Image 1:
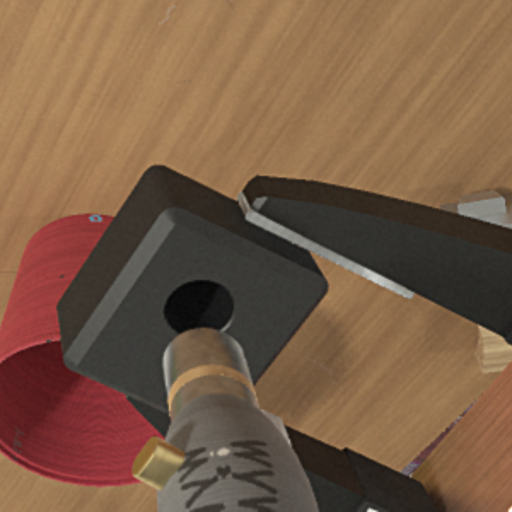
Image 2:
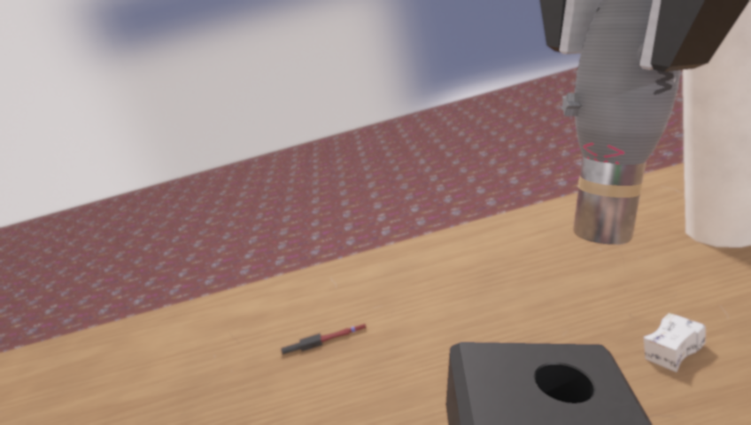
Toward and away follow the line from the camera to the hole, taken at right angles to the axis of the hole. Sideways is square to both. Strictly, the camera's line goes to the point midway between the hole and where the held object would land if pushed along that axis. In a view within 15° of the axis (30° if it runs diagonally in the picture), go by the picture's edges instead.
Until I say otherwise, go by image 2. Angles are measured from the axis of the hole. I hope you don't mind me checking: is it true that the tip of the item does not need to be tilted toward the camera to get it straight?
Yes

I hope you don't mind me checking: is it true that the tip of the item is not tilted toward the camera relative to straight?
No

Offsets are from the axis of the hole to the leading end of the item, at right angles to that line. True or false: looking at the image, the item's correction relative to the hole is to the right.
False

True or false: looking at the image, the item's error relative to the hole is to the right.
True

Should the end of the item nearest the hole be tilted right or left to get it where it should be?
left

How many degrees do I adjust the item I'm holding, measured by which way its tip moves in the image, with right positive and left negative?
-2°

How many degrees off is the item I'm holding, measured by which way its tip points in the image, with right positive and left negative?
2°

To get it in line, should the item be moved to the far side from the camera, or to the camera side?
To the camera side, 10.6 mm.

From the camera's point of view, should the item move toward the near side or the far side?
Toward the near side.
